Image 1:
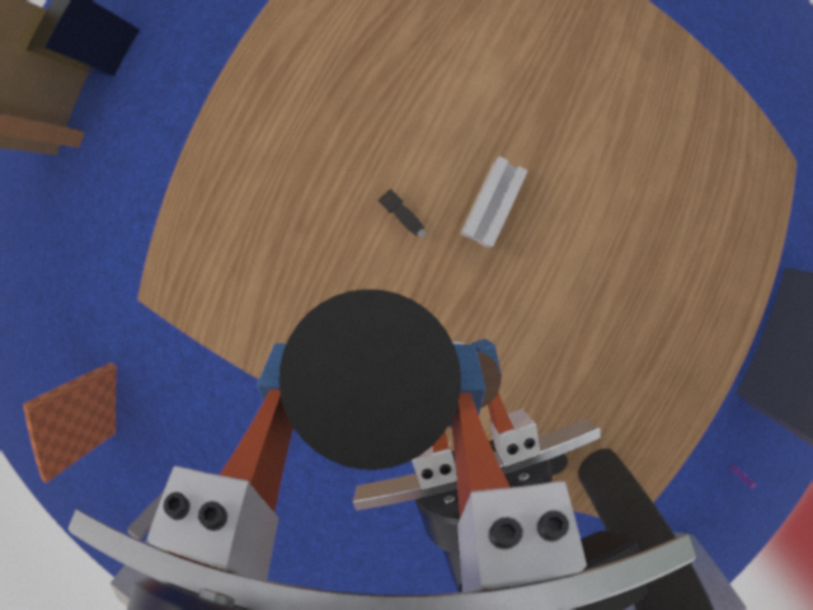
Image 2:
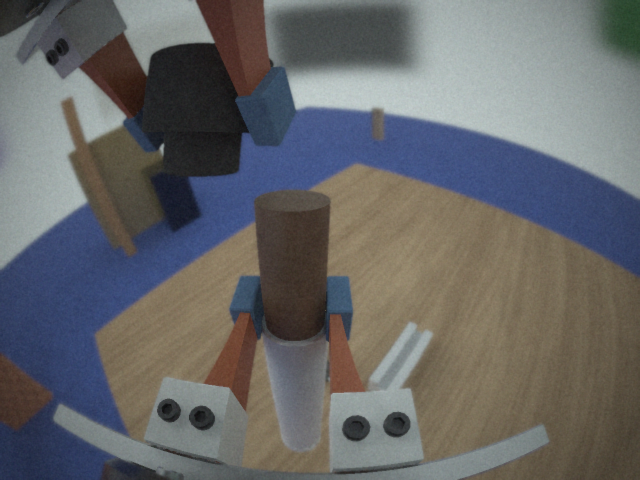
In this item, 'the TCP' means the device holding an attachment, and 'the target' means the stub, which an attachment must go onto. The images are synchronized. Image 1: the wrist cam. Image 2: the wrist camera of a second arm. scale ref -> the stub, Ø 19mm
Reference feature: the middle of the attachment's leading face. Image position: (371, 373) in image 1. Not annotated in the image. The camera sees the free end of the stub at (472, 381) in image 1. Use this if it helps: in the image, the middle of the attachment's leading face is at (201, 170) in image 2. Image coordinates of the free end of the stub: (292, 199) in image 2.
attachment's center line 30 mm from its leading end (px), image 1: (369, 380)
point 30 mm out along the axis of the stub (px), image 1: (497, 400)
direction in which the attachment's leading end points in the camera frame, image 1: [-0.09, 0.13, 0.99]
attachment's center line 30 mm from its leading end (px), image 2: (210, 72)
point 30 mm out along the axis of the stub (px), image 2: (293, 75)
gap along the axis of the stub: 5.8 mm
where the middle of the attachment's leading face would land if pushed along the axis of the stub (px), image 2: (202, 188)
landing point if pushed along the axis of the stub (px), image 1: (373, 370)
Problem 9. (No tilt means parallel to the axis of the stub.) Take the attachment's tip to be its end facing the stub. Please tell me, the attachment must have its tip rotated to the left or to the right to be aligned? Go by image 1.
To the right.
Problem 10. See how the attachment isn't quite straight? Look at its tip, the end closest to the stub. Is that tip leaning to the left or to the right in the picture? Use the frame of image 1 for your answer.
Left
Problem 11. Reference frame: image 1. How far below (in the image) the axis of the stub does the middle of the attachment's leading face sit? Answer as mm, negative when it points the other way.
-3.5
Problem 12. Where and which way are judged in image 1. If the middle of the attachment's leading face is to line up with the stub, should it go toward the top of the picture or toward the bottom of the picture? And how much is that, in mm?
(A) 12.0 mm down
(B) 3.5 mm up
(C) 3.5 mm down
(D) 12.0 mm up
C
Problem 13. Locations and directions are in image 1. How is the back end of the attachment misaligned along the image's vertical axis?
Tilted up
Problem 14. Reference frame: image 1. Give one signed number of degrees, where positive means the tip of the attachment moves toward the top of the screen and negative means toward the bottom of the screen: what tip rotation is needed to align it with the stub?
5
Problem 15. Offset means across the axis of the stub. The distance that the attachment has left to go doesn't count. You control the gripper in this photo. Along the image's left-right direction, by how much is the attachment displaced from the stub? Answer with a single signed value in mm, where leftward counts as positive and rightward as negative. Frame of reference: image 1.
+31.2 mm
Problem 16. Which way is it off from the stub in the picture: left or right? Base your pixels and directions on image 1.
Left
